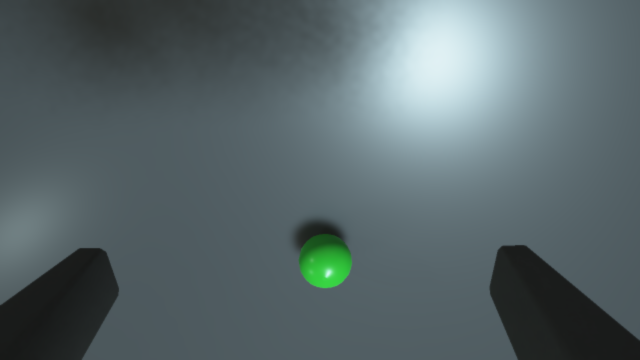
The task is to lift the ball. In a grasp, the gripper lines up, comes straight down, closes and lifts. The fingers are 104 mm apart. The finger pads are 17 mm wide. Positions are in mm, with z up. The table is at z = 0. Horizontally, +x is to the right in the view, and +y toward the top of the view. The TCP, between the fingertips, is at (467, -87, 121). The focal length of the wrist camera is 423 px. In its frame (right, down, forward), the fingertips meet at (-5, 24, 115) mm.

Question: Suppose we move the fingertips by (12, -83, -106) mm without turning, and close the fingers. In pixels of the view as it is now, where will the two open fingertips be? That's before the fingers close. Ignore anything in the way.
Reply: (247, 257) and (424, 256)

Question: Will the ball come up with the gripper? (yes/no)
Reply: yes
